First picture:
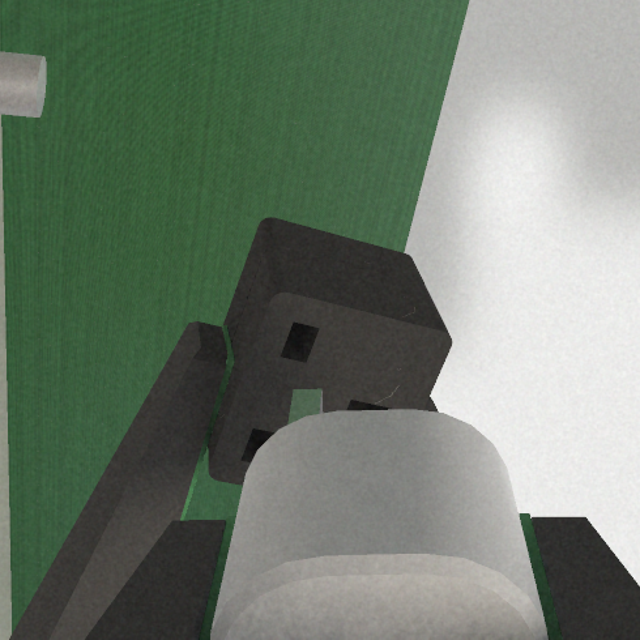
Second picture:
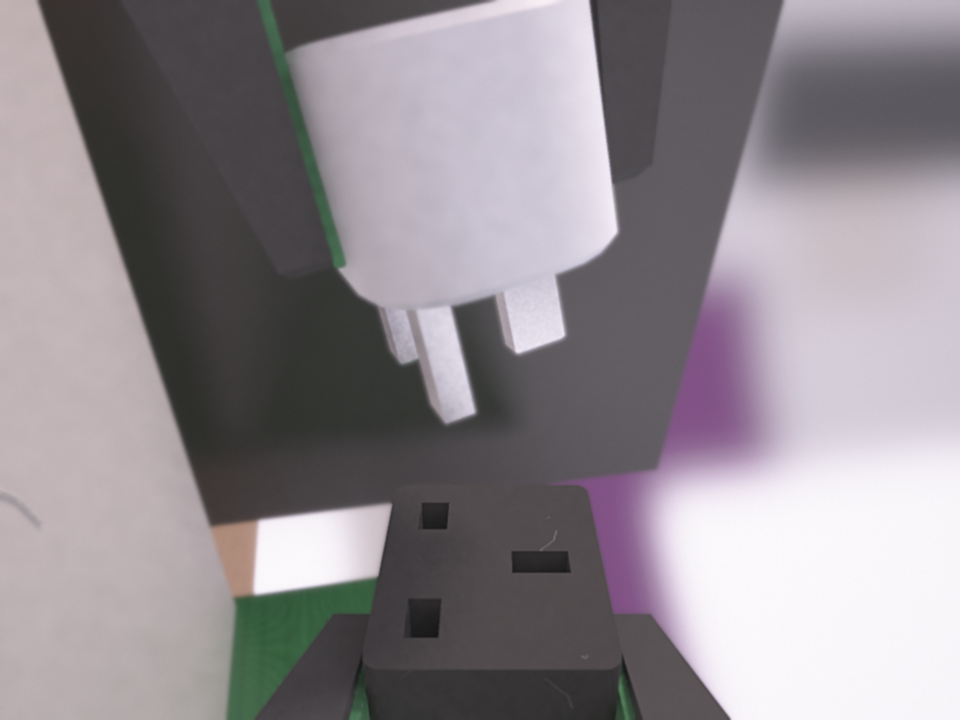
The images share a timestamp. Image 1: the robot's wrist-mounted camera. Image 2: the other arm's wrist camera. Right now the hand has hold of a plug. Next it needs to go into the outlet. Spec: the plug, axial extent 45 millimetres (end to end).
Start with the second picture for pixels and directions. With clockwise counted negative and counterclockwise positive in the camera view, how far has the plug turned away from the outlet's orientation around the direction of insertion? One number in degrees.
+22°

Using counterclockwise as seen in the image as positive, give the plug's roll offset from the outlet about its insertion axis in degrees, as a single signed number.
22

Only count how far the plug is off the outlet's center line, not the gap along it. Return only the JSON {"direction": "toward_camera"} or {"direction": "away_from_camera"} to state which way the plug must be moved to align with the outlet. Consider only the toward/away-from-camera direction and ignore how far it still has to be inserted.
{"direction": "toward_camera"}

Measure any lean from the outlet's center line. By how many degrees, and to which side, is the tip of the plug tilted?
11° to the right
